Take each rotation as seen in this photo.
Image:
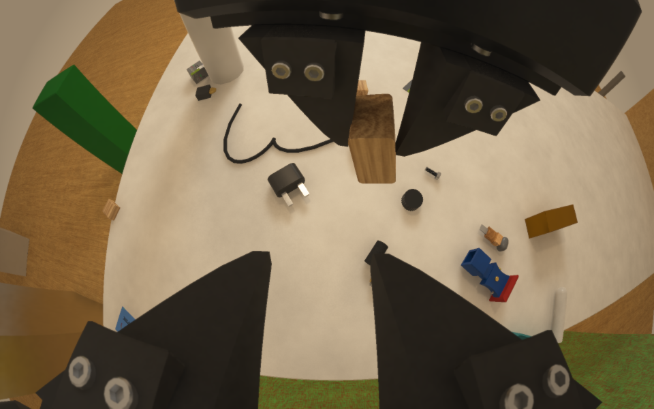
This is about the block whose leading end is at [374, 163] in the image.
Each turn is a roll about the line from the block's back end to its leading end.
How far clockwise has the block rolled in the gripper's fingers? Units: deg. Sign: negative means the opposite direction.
-17
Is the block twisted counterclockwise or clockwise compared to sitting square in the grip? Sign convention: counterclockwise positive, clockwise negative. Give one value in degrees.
17
